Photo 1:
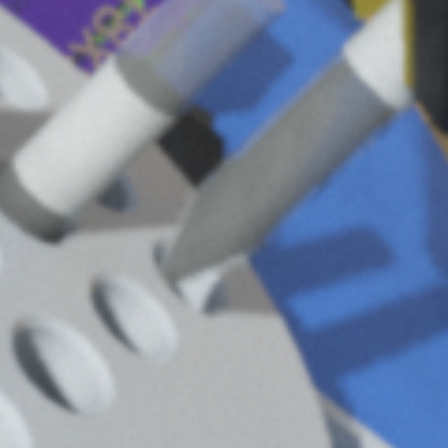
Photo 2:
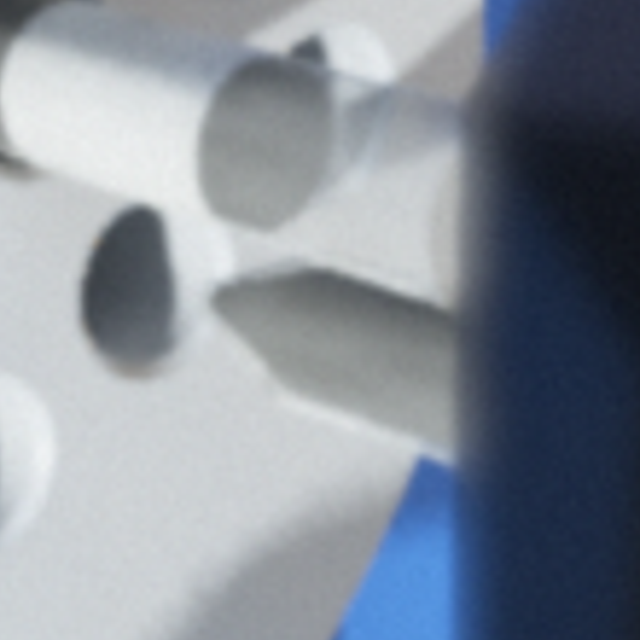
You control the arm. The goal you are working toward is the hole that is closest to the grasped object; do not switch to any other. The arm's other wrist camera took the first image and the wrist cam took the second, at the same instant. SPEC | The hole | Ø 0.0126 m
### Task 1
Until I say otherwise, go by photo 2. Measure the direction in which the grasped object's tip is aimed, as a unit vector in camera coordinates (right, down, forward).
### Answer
[-0.76, -0.26, 0.60]
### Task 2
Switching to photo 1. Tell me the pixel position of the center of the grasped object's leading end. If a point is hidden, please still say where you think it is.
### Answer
[164, 279]
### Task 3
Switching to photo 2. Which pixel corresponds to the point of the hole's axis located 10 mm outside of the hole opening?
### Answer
[248, 321]
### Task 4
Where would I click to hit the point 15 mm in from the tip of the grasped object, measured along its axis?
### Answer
[368, 347]
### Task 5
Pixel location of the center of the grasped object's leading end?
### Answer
[213, 297]
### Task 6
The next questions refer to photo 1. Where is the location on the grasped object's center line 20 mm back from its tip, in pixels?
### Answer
[274, 175]
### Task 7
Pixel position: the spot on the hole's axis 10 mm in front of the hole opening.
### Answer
[186, 265]
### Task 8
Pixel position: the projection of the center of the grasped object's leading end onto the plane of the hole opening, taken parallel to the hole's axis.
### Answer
[131, 311]
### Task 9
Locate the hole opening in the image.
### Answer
[134, 315]
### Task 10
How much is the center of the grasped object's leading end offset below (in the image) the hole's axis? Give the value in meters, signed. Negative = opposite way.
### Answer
-0.0007
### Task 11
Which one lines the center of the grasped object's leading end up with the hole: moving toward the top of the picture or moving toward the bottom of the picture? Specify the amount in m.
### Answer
0.0007 m down
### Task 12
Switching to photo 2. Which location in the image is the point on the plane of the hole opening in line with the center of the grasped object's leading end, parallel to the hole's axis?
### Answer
[156, 276]
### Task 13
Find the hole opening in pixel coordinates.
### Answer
[157, 286]
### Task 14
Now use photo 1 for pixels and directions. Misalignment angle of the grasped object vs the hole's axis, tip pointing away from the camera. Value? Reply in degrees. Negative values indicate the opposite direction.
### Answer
-3
